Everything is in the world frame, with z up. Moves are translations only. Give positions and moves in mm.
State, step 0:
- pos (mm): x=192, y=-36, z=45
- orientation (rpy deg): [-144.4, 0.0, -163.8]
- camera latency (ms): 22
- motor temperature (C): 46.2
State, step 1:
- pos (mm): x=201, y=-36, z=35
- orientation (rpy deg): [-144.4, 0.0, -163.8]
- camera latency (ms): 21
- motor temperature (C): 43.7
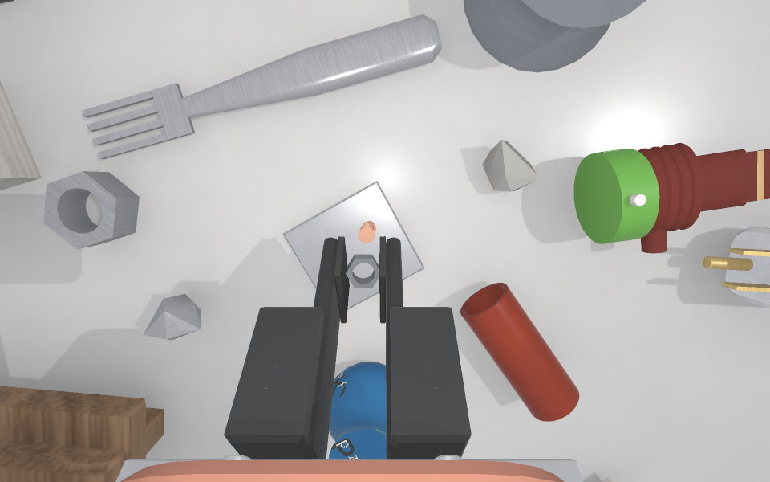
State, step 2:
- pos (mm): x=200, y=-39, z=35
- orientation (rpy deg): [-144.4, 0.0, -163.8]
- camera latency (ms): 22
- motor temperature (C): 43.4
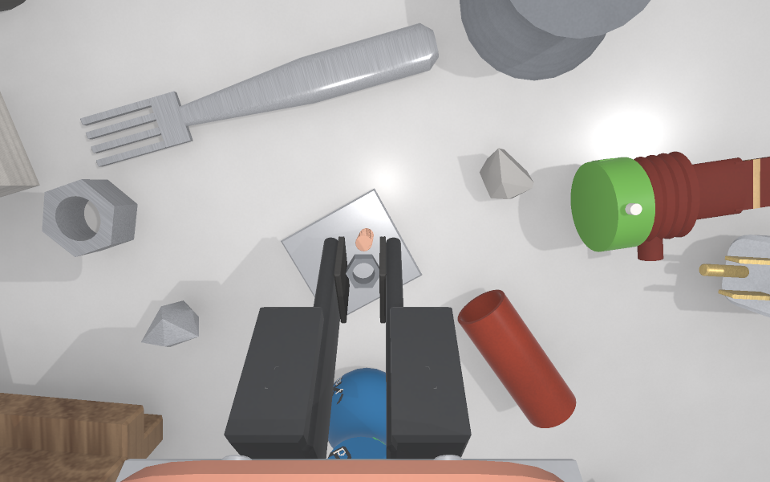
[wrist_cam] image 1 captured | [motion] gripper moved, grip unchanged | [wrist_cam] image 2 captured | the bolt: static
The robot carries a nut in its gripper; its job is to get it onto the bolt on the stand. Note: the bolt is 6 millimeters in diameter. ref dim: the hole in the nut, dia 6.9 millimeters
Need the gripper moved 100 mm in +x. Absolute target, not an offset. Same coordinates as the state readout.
x=300, y=-39, z=35

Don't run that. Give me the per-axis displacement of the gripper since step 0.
x=8, y=-3, z=-10
